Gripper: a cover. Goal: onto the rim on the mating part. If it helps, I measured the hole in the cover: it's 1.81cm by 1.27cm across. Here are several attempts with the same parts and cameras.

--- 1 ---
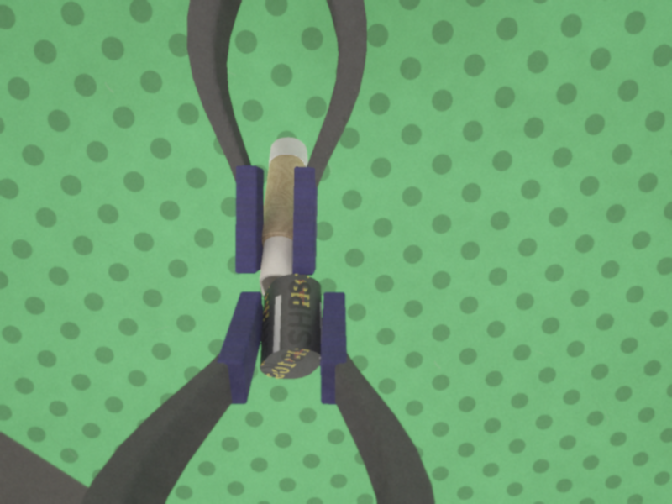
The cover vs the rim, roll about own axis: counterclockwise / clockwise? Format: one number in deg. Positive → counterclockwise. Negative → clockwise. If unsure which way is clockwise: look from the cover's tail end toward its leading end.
-28
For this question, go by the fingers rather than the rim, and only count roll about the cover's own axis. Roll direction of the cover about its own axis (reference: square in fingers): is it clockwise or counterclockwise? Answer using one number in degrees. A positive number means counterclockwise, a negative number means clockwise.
-27
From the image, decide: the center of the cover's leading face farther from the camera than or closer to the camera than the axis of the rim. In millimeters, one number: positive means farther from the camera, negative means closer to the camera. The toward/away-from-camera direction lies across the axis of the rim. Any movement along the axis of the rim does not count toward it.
-0.8
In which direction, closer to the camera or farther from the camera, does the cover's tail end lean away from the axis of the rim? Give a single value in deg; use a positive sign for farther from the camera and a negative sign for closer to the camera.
1
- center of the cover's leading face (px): (292, 292)
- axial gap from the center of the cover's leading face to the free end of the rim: 1.6 mm

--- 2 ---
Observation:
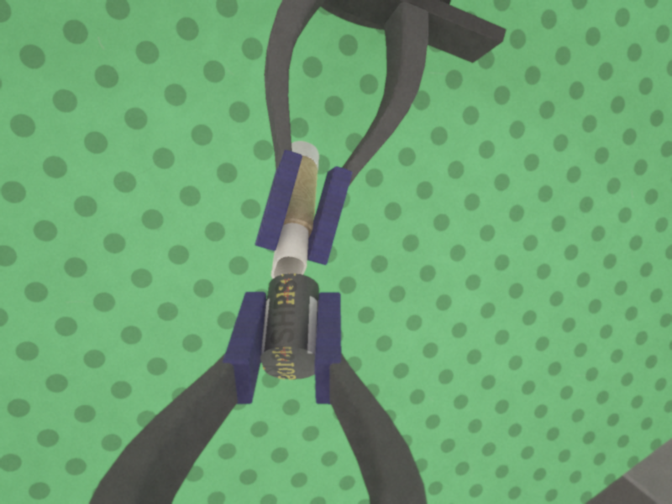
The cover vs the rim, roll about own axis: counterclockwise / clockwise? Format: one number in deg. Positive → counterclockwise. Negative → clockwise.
18
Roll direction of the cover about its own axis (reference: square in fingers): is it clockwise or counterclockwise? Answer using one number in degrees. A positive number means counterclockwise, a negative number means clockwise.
0
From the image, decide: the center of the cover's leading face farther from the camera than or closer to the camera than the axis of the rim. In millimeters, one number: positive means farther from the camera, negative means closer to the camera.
-3.6
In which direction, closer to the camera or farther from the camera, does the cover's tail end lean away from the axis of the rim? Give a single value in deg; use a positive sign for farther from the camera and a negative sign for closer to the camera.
6
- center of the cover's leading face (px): (294, 292)
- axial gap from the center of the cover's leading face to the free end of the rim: 13.0 mm

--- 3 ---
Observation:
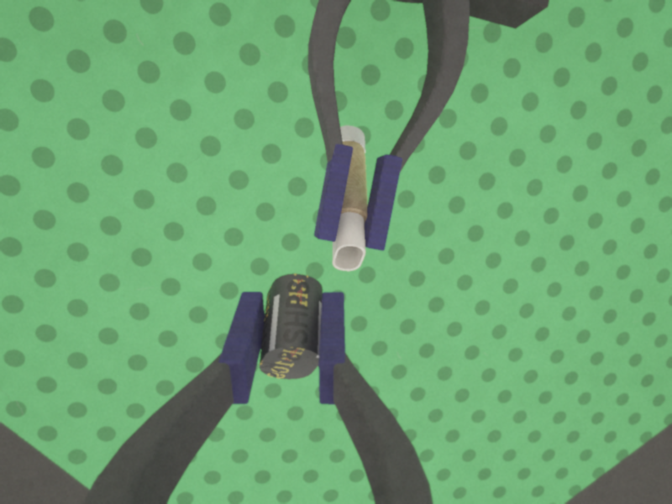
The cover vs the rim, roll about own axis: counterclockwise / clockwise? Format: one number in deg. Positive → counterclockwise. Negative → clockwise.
-10
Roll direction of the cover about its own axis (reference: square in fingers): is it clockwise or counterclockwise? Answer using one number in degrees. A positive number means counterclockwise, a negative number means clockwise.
-21
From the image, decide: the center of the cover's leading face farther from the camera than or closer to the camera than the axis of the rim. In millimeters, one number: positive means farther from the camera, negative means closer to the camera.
-8.9
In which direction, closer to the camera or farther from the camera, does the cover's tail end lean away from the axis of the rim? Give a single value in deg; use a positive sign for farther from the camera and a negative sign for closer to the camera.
0
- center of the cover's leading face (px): (294, 292)
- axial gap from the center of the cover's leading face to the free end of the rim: 22.3 mm

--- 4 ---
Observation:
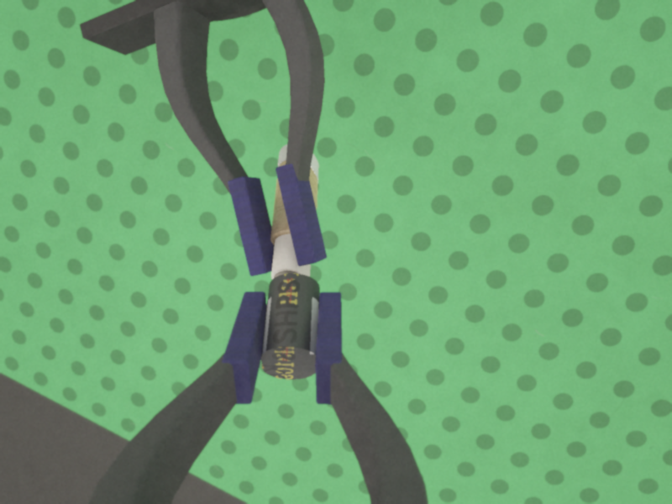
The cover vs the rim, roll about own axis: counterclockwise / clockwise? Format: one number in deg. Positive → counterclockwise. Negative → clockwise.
-27
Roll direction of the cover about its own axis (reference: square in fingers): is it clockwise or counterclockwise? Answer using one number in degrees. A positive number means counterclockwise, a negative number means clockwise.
-5
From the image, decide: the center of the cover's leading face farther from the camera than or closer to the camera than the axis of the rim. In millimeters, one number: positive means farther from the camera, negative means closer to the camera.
-8.0
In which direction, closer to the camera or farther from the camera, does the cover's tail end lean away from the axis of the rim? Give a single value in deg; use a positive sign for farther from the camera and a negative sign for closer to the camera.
1
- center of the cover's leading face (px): (294, 292)
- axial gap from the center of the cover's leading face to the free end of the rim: 9.9 mm

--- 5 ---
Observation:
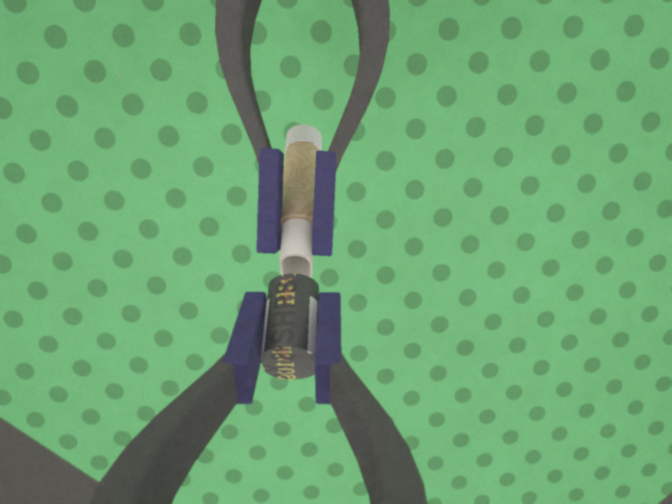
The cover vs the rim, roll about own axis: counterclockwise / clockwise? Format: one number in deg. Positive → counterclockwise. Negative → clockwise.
0
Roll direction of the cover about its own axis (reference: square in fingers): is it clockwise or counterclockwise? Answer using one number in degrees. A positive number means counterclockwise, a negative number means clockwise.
0
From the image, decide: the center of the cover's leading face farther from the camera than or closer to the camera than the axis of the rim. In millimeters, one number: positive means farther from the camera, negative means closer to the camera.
0.0
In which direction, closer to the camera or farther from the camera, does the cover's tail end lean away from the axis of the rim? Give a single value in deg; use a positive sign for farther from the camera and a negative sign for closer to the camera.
0
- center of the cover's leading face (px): (294, 292)
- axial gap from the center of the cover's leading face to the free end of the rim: 10.1 mm

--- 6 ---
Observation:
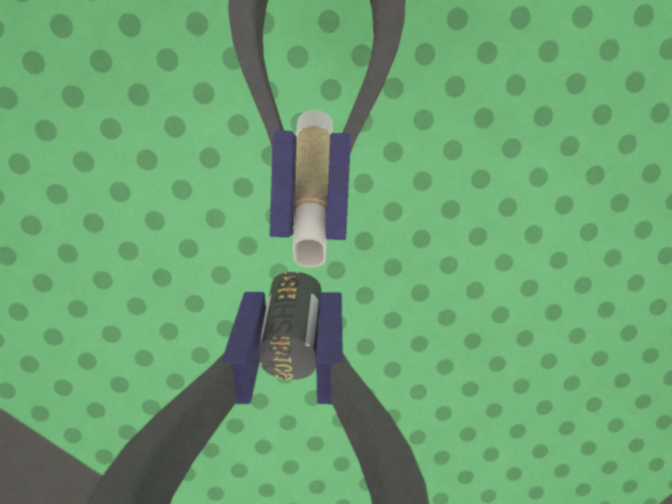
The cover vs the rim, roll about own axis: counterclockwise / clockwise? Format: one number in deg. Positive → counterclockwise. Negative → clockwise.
0
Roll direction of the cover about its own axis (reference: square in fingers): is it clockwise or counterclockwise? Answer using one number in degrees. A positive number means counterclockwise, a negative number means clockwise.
0
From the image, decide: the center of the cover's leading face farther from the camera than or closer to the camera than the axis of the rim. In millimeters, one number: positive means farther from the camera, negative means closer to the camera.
6.5
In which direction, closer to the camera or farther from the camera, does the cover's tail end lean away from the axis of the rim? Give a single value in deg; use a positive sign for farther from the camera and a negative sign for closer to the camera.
-8
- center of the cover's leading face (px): (296, 293)
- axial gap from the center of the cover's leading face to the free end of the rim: 13.0 mm

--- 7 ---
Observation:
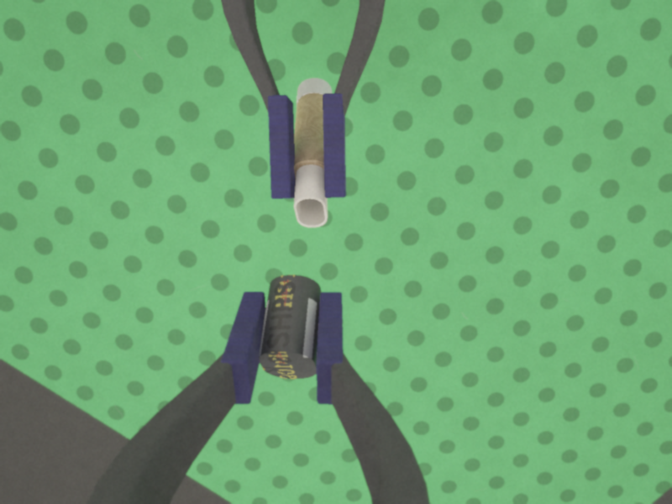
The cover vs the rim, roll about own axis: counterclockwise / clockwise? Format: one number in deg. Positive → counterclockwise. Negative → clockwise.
0
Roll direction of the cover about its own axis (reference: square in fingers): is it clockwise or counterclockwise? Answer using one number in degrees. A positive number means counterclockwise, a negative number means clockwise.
5
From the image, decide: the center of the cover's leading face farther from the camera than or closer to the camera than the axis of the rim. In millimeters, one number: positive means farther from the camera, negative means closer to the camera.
8.0
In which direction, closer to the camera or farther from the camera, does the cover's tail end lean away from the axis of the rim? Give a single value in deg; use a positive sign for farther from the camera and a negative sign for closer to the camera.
3
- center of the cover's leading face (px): (296, 291)
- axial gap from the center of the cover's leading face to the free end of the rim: 29.2 mm

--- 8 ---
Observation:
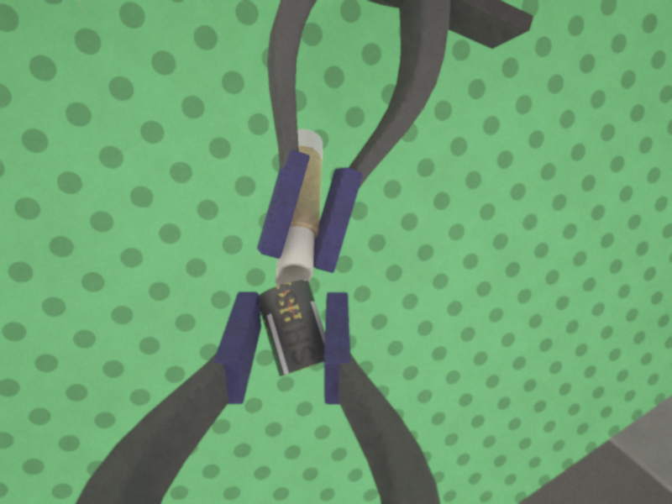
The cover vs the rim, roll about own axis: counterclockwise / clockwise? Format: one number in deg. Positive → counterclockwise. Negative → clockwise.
10
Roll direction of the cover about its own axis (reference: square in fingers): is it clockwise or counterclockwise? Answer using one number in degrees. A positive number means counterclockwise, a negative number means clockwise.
-14
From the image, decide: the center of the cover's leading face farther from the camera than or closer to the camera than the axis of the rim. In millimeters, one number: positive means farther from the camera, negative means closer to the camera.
-0.7
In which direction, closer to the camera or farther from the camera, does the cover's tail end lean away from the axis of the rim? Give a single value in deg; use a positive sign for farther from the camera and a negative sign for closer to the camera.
23
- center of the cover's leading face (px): (282, 290)
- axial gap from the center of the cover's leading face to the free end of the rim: 6.2 mm
